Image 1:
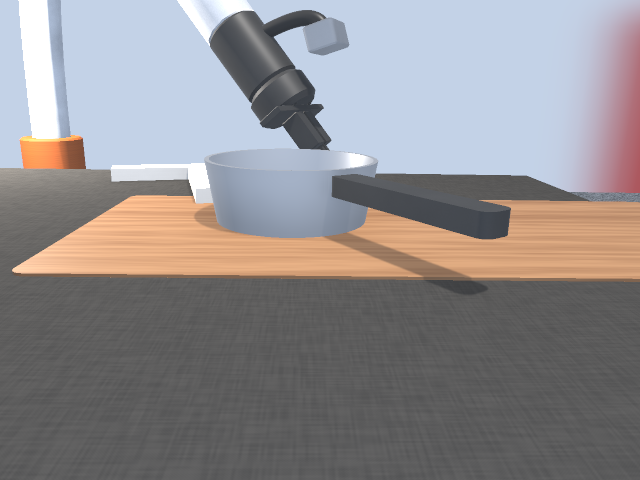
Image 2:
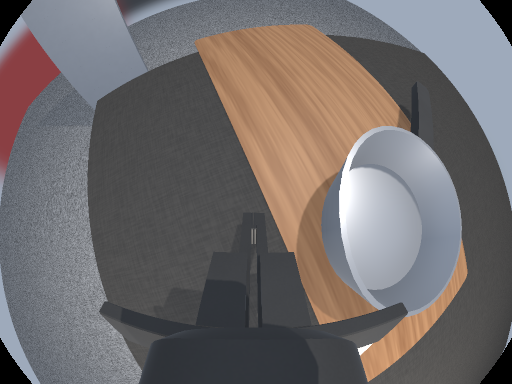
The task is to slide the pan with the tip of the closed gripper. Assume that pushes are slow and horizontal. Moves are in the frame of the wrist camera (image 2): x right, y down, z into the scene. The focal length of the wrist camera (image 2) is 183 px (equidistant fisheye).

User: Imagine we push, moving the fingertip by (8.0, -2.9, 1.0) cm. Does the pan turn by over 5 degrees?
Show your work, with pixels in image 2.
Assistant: The push goes from (253, 219) to (355, 178).
In image 2, it goes mostly right.
The center of mass is at (397, 211). Projected to the push's height, it's at (393, 212).
The push's line passes above the center of mass.
Pushing right, above the center of mass, turns it clockwise.
Answer: Yes.

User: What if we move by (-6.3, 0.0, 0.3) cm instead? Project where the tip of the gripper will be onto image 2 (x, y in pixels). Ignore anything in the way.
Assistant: (167, 216)

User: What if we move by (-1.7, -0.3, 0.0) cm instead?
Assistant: (227, 215)
